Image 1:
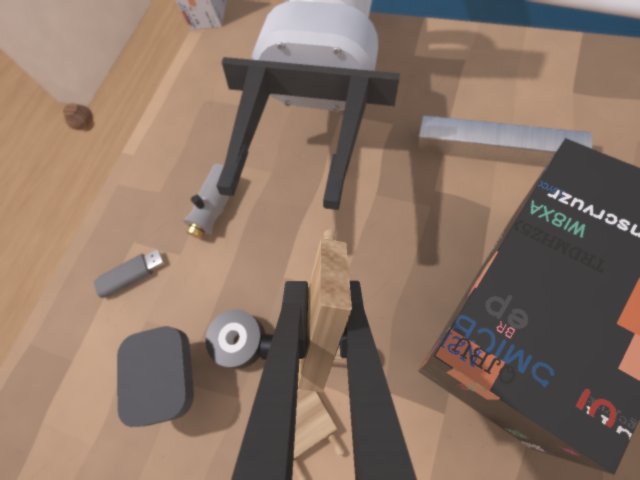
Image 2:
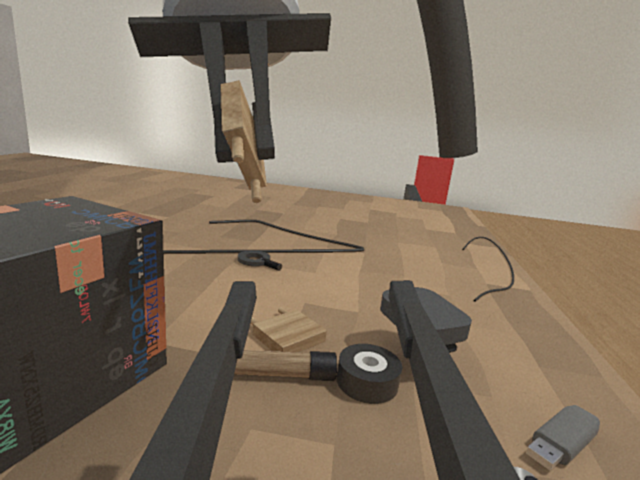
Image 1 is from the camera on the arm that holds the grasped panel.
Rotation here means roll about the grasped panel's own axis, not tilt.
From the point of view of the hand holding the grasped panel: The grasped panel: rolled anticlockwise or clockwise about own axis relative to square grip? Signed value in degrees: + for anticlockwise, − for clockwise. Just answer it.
-12.5

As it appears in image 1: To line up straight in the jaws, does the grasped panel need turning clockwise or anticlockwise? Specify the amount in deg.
anticlockwise, 12.5 degrees
